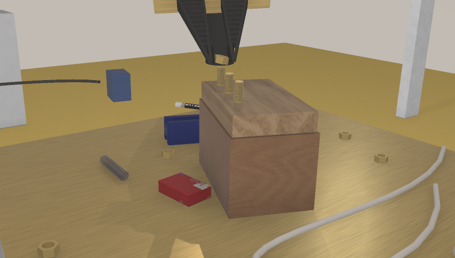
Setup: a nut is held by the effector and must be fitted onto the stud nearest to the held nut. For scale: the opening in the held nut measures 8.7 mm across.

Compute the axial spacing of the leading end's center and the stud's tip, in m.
0.0015 m
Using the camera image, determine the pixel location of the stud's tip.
(221, 66)
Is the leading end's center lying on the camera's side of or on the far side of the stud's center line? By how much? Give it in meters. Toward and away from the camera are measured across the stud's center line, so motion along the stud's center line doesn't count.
Can't tell exactly from this view: somewhere between 0.0040 m to the camera's side and 0.0170 m to the far side. A closer look or another angle would help.
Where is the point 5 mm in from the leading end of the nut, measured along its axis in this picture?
(221, 57)
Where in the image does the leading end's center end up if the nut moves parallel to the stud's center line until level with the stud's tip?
(220, 64)
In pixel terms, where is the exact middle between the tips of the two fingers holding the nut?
(222, 61)
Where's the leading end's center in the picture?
(220, 62)
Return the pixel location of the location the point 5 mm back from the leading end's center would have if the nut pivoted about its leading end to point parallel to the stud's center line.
(220, 57)
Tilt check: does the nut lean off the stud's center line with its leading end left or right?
Left
